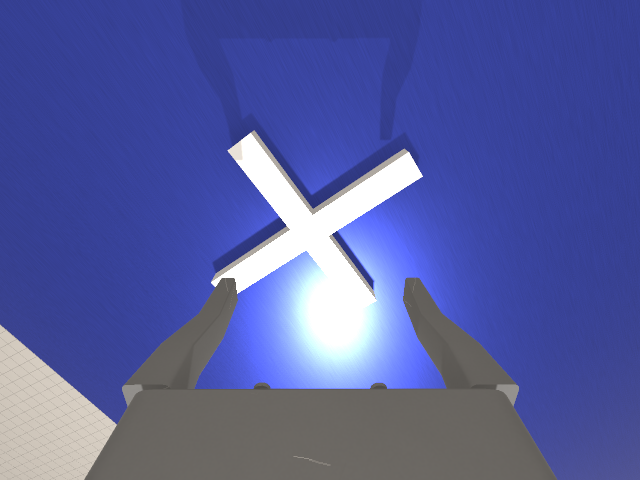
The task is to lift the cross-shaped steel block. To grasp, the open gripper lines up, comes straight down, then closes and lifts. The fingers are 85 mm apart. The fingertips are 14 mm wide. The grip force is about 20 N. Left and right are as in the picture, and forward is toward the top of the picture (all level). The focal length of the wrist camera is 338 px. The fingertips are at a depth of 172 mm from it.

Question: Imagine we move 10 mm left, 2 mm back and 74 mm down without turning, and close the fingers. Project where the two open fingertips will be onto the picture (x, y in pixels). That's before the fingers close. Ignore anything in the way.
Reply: (246, 234) and (366, 234)

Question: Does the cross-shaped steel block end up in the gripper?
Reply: Yes

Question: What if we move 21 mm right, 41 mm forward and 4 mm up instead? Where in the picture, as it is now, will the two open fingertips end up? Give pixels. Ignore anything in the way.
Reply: (271, 216) and (461, 216)

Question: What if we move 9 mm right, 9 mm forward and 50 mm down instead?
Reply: (266, 234) and (401, 234)

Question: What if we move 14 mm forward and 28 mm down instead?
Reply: (245, 241) and (395, 241)

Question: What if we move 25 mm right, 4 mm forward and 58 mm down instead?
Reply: (293, 236) and (422, 236)
